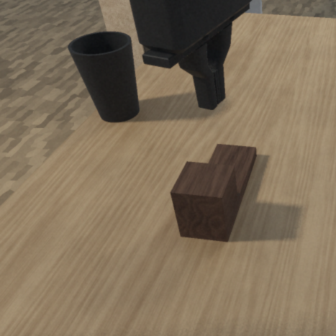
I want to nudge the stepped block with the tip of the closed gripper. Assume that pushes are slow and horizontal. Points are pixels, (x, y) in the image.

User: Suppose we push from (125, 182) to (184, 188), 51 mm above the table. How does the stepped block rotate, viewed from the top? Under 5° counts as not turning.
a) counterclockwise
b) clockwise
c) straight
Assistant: a
